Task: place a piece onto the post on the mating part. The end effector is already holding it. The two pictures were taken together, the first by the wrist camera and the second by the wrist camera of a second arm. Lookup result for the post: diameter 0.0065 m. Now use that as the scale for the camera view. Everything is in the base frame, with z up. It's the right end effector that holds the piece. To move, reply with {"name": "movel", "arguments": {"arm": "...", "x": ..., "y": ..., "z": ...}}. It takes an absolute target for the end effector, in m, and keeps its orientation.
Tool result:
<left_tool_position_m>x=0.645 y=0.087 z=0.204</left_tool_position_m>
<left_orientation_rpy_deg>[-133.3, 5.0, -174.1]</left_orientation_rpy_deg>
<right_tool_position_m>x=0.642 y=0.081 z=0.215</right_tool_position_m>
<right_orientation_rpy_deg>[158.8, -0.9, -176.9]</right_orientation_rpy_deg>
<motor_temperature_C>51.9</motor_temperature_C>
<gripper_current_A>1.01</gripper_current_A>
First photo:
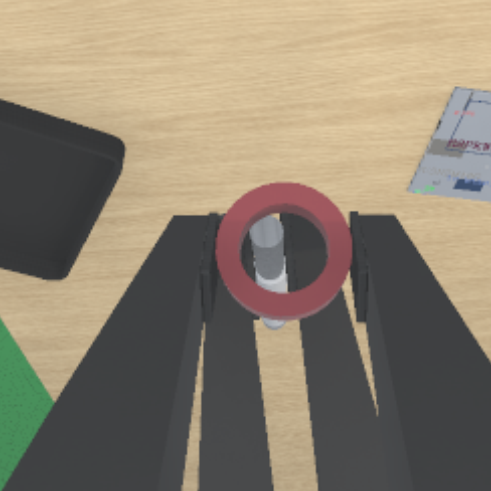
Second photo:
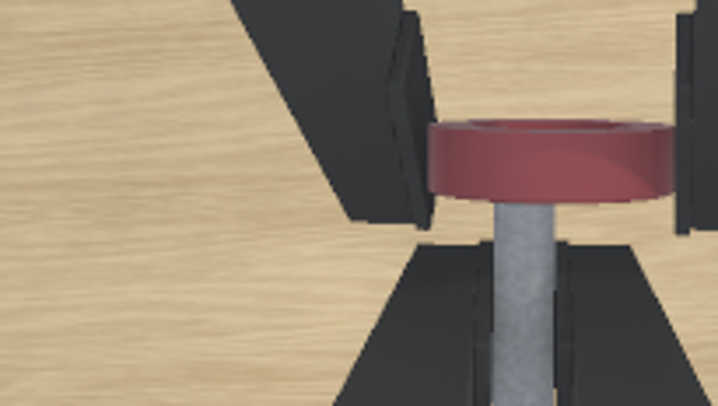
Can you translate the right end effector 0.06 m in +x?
{"name": "movel", "arguments": {"arm": "right", "x": 0.702, "y": 0.081, "z": 0.215}}
